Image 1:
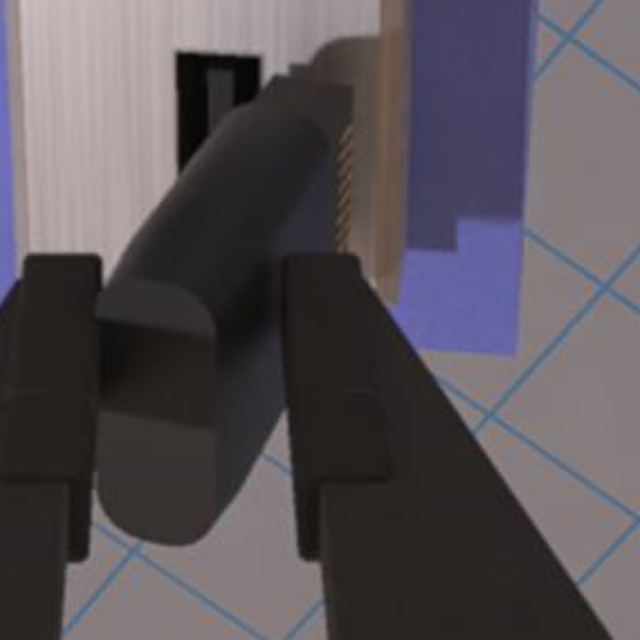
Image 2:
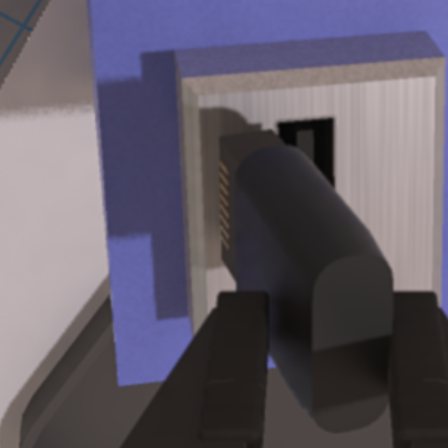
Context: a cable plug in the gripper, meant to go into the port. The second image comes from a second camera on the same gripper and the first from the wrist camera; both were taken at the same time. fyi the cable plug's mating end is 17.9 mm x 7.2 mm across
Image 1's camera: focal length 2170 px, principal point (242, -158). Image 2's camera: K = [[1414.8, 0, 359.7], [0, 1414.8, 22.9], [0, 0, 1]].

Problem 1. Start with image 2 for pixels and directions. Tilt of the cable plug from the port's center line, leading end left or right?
Left
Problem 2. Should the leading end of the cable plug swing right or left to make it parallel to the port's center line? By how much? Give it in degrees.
Right, 9 deg
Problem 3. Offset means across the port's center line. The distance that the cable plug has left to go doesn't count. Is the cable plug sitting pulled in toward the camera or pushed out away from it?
Pulled in toward the camera, 2.7 mm.
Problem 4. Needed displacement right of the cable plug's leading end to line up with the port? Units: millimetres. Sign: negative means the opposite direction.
8.1
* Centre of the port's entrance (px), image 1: (219, 148)
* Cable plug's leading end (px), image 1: (311, 172)
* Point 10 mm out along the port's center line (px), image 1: (200, 201)
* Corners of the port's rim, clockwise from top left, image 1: (175, 50), (262, 55), (262, 243), (178, 237)
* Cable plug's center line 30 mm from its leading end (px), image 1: (196, 349)
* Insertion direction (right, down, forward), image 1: [0.15, -0.31, 0.94]
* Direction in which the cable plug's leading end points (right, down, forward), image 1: [0.31, -0.31, 0.90]
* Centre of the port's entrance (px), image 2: (306, 181)
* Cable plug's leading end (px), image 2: (246, 194)
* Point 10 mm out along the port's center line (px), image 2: (320, 215)
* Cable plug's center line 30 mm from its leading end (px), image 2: (324, 304)
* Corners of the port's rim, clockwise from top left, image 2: (276, 121), (334, 116), (335, 239), (280, 245)
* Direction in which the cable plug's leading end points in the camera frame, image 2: [-0.37, -0.31, 0.88]
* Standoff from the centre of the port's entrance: 2.6 mm
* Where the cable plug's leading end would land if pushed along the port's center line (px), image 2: (243, 185)
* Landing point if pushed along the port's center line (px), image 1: (315, 158)
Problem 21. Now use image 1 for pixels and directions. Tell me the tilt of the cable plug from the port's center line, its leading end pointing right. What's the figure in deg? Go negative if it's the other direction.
9
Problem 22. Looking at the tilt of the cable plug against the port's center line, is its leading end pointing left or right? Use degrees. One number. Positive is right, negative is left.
9
